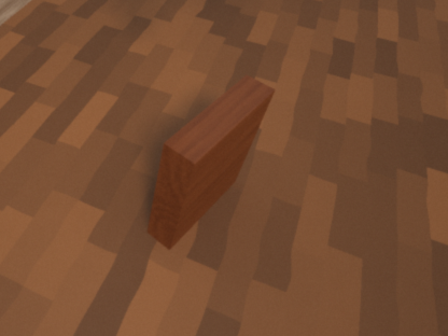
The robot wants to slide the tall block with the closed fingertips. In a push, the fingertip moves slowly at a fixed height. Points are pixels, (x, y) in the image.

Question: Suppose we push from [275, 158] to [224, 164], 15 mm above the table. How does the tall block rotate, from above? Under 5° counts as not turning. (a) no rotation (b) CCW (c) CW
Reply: b
